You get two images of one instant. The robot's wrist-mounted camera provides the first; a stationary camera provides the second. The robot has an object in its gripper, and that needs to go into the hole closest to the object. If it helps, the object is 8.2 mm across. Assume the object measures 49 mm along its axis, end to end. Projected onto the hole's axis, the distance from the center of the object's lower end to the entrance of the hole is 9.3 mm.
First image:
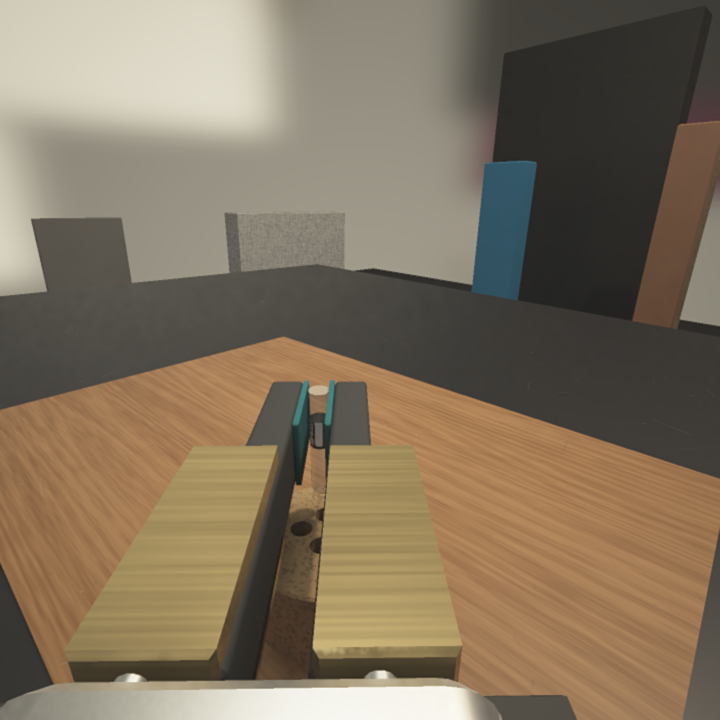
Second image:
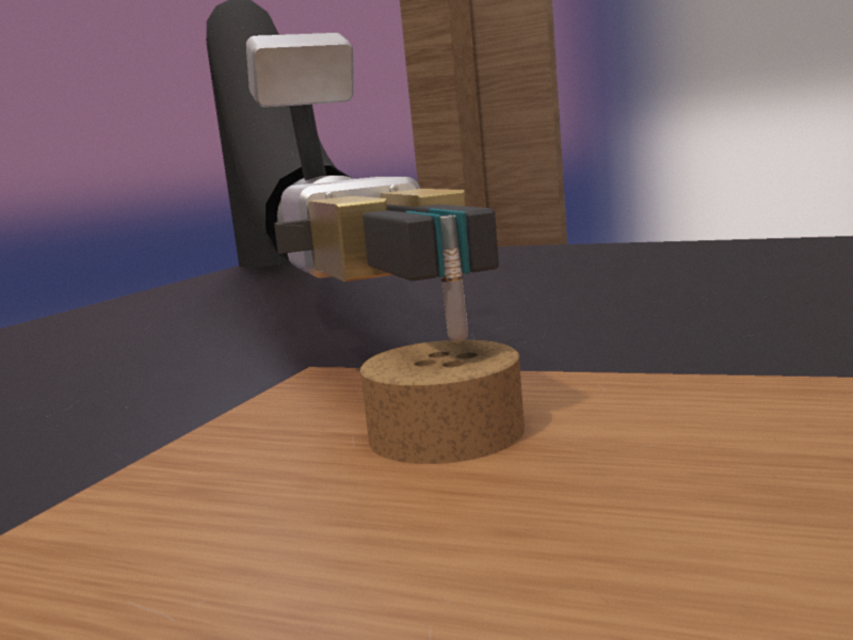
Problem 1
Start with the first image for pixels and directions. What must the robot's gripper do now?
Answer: Swing the object's top 4 deg to the far side, pivoting on its leading end. Shift the object 1.7 mm right and 3.7 mm to the near side. Then push it straight in.

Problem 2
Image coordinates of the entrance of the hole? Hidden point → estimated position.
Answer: [325, 514]

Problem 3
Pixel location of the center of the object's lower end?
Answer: [321, 491]

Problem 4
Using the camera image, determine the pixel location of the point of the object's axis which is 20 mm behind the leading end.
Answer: [320, 452]

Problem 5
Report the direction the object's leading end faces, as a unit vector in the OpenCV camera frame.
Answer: [-0.02, 0.92, 0.40]

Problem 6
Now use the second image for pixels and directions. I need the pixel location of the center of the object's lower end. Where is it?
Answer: [459, 342]

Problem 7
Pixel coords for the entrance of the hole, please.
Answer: [453, 364]

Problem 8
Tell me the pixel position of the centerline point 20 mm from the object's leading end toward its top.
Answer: [453, 292]

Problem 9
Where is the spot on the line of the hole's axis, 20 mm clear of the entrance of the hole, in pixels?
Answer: [448, 315]

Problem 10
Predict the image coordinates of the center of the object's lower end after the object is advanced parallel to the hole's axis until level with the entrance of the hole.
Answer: [461, 365]

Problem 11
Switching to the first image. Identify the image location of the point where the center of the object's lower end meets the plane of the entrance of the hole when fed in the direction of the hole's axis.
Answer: [321, 509]
